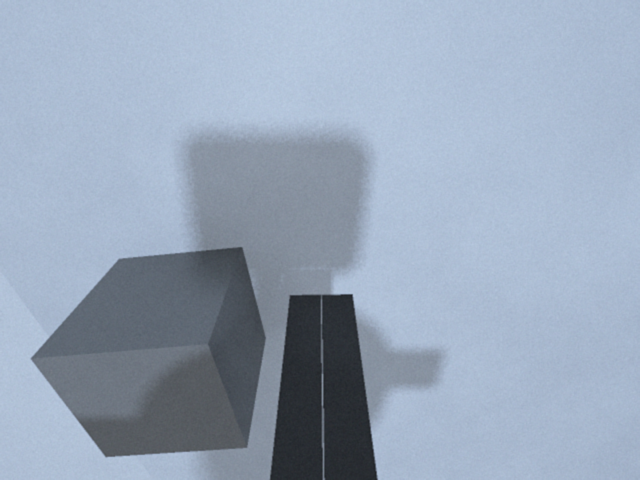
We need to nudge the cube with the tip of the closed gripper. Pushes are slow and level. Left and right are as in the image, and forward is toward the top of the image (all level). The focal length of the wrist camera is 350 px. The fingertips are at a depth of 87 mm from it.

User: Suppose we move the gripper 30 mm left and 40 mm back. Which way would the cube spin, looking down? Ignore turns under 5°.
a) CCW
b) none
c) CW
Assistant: c
